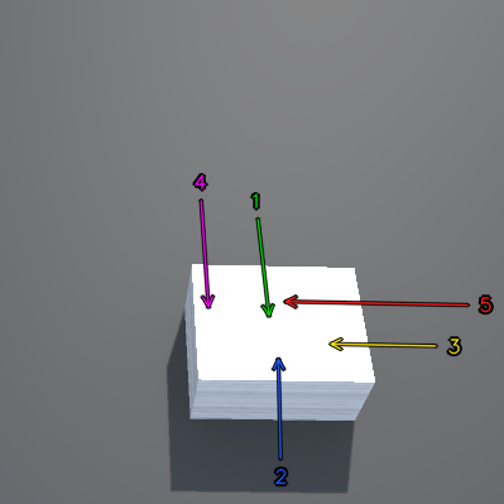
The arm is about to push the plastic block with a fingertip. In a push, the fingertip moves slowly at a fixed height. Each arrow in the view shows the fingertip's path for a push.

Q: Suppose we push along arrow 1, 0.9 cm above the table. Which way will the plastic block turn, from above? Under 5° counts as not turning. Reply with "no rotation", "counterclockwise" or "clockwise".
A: no rotation
